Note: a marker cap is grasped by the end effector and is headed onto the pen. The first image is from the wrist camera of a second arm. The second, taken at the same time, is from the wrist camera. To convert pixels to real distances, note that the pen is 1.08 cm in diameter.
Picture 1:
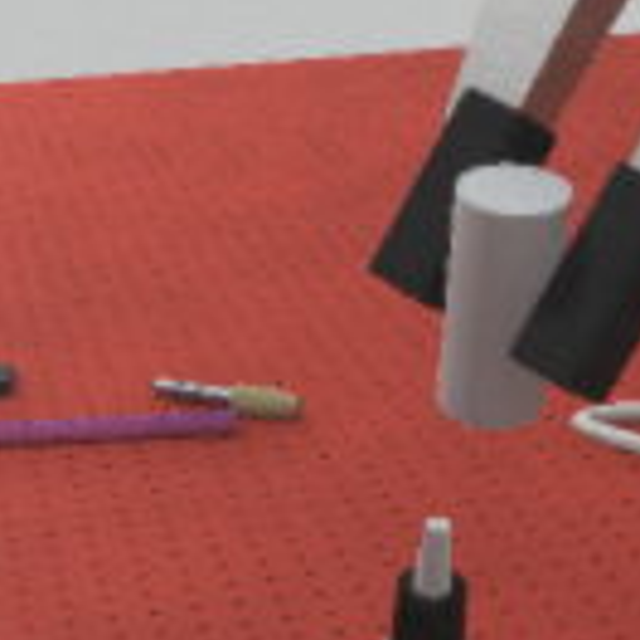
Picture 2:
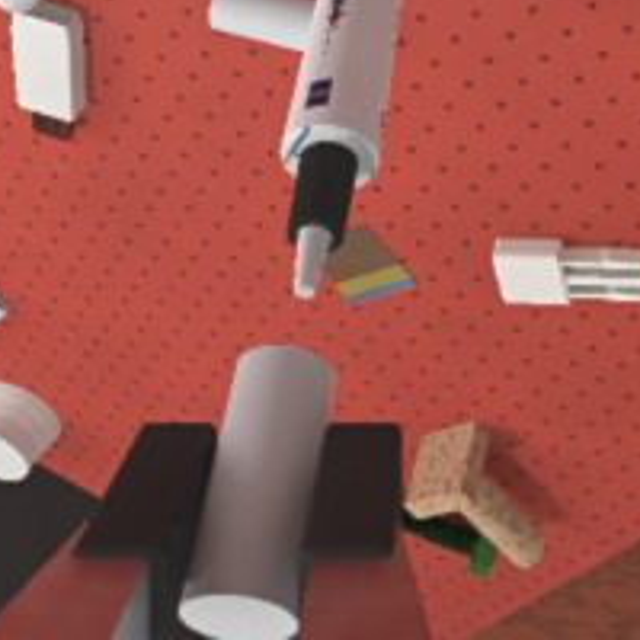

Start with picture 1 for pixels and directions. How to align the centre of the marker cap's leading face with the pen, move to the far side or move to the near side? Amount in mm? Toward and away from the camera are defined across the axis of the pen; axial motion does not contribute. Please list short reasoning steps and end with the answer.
Picture 1: leading end at (490, 402), pen at (438, 523)
Picture 2: leading end at (286, 370), pen at (304, 292)
Let g be the gap along the axis, d the offset away from picture 1's camera, and s the offset to the right in picture 1
s ≈ 5.1 mm
In picture 1 it looks 16.2 mm out along the axis: 0.81 g + 0.58 d - 0.01 s = 16.2
In picture 2 it looks 10.4 mm out along the axis: 0.85 g - 0.34 d - 0.41 s = 10.4
Solving: g = 16.6 mm, d = 4.8 mm
Answer: Near side, 4.8 mm

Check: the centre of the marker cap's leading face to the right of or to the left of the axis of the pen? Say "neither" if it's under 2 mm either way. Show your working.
Leading end at (490, 402), pen at (438, 523)
Gap along the axis ≈ 16.6 mm
Pushed straight on, it lands at (478, 507)
Its miss has a component of 38.2 px right
Scale that way ≈ 7.45 px/mm
Offset = 38.2 / 7.45 = 5.1 mm
Answer: Right

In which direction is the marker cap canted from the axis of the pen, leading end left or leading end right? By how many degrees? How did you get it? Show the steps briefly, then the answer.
Leading end at (490, 402)
20 mm back along its center line: (505, 263)
If it were straight, that would be at (505, 263)
The difference has a component of 0.0 px right
At about 8.19 px/mm, that's 0.0 / 8.19 = 0.0 mm
Its back end leans asin(0.0 / 20) = 0° that way
Answer: 0°
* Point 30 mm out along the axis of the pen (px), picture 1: (457, 325)
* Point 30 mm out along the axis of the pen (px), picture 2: (265, 496)
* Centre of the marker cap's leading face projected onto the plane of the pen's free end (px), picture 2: (306, 266)
